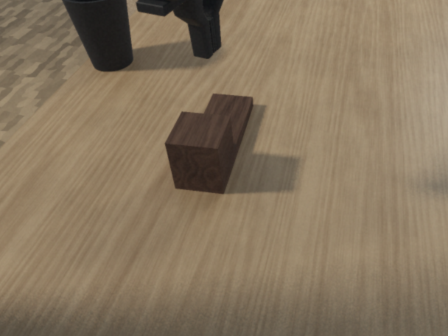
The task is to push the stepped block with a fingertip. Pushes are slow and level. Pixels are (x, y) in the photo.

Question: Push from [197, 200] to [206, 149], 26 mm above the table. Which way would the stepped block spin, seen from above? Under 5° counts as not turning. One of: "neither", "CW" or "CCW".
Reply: neither
